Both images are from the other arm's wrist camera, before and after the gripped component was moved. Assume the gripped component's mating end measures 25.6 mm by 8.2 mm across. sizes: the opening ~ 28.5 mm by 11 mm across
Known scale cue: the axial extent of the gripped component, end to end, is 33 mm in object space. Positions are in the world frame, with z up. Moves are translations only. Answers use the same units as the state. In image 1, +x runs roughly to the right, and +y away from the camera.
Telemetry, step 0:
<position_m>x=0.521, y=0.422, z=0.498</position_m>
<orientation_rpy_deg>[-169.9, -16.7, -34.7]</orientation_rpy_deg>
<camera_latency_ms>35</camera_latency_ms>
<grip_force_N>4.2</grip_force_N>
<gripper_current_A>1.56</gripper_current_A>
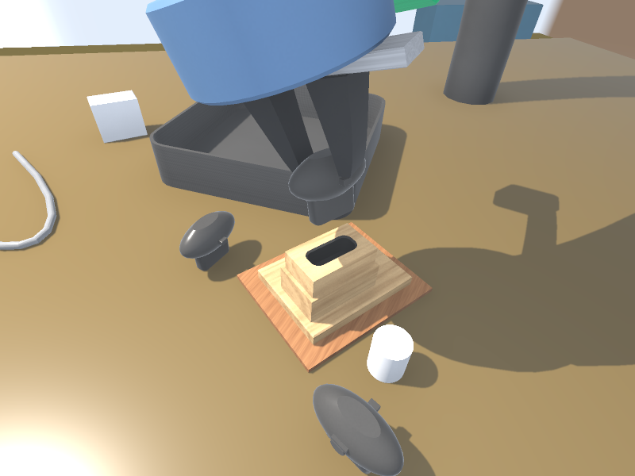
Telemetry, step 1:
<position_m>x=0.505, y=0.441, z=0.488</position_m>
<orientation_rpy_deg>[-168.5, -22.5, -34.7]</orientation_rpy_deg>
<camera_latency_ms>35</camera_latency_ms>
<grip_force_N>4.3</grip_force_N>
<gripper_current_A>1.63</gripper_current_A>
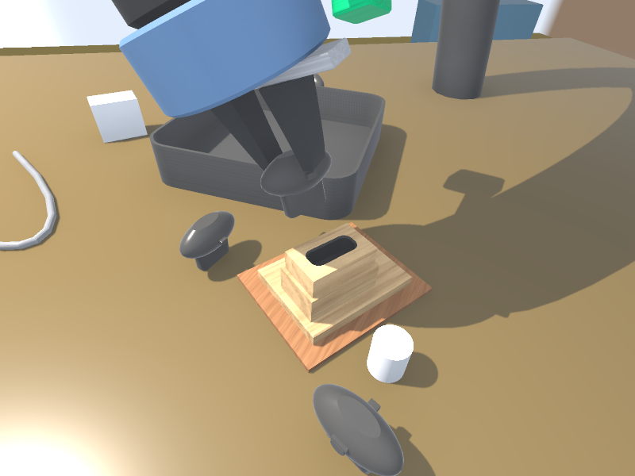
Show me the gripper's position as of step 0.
x=0.521, y=0.422, z=0.498
